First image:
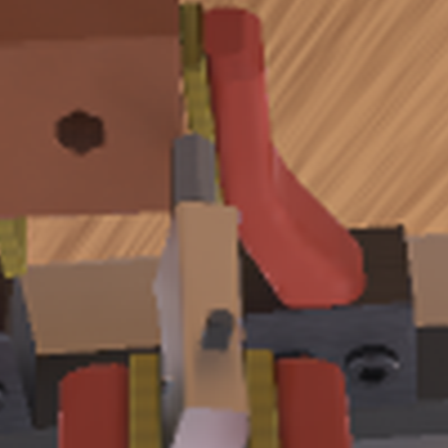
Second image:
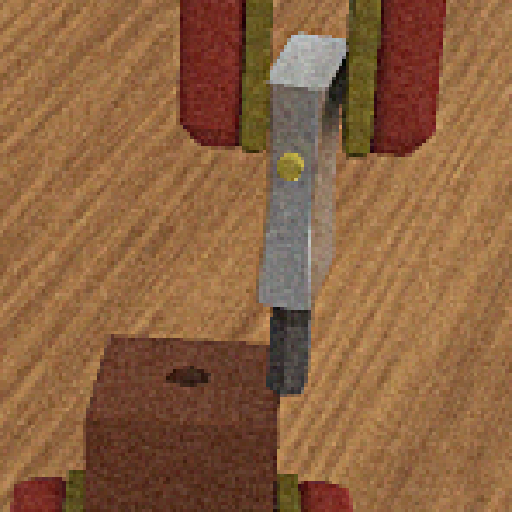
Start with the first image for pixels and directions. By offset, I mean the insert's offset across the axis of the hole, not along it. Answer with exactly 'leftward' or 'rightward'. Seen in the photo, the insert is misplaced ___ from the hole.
rightward

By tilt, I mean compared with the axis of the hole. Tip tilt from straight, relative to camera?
9° toward the camera.

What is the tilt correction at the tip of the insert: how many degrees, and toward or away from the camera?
9° away from the camera

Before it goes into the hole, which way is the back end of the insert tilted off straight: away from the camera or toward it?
The back end is tilted 9° away from the camera.

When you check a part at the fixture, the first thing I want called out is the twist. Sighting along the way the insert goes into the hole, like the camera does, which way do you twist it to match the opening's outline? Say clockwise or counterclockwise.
counterclockwise

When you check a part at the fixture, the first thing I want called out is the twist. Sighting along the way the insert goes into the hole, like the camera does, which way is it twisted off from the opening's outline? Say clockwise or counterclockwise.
clockwise

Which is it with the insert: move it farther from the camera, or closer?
Move it closer to the camera, 1 mm.

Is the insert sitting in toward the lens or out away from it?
out

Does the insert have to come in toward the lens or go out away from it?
in
